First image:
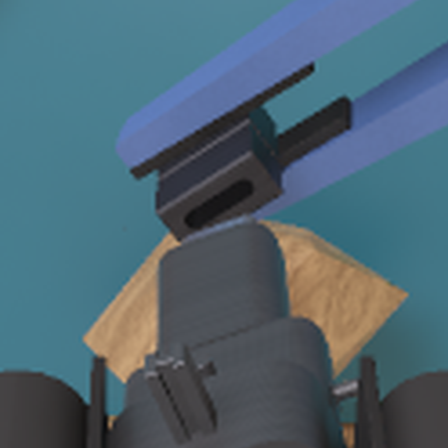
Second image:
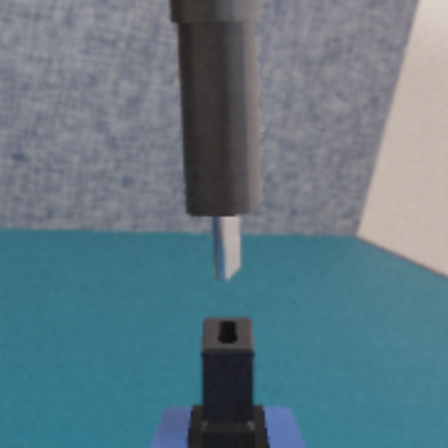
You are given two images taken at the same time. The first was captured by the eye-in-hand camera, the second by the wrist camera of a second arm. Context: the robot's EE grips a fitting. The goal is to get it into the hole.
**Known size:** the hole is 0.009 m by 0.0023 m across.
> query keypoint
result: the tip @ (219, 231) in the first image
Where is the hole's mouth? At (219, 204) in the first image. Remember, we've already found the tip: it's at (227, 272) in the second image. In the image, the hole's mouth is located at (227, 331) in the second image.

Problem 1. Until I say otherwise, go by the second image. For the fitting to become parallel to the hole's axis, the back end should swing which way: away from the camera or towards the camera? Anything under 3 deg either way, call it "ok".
ok
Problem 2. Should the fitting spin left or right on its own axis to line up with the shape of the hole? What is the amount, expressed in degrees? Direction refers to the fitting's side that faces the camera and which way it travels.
13 deg right
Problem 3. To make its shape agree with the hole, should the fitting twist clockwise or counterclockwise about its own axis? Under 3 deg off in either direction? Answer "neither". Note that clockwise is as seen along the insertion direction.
counterclockwise
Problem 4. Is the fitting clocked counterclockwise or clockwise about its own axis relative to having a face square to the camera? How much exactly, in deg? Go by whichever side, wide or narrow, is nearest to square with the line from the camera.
14 deg clockwise
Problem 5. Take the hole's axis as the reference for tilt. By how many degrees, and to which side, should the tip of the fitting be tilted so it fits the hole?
2° to the left
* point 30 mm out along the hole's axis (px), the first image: (221, 324)
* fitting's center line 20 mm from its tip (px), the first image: (224, 321)
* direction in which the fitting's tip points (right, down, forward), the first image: [0.00, -0.46, 0.89]
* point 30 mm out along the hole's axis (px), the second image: (227, 90)
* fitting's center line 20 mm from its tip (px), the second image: (220, 110)
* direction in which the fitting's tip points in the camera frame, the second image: [0.04, 0.98, 0.20]
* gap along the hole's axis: 7.6 mm
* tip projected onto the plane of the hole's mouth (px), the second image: (227, 331)
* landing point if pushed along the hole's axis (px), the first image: (218, 204)
